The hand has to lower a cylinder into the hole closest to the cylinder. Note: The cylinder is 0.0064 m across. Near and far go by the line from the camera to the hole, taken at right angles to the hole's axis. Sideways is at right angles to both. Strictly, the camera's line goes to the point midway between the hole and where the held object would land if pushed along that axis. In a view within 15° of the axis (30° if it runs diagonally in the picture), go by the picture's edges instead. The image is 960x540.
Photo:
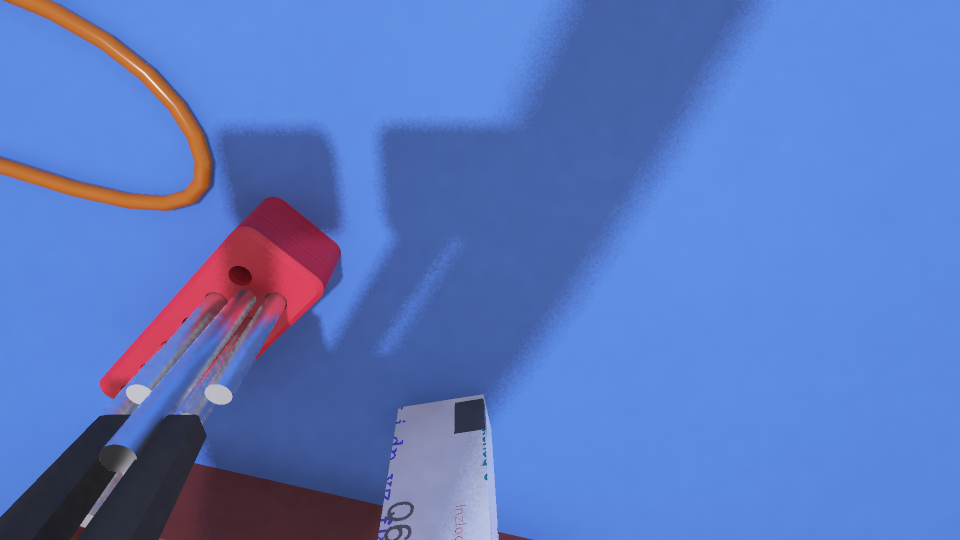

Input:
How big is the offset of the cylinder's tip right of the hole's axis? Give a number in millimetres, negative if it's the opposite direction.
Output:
+5

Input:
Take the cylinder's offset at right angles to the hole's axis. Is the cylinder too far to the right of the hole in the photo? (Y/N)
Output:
Y

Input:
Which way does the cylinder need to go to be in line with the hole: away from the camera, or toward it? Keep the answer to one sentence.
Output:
It needs to go toward the camera.

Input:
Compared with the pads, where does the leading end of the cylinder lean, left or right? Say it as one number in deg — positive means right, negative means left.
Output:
-5

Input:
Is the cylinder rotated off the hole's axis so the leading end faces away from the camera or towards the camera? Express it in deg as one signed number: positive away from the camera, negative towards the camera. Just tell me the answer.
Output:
+7

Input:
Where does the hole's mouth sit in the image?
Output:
(240, 276)

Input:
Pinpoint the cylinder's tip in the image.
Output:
(245, 299)

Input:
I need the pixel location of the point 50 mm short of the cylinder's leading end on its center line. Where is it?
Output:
(165, 398)

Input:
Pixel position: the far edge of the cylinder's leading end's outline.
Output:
(239, 306)

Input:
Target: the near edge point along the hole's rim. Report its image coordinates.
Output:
(245, 268)

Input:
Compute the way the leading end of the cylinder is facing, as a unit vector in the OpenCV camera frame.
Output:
[-0.09, -0.37, 0.92]

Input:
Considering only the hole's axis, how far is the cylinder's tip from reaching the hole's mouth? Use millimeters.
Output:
4 mm

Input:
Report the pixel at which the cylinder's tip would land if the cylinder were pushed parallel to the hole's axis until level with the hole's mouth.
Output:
(249, 293)
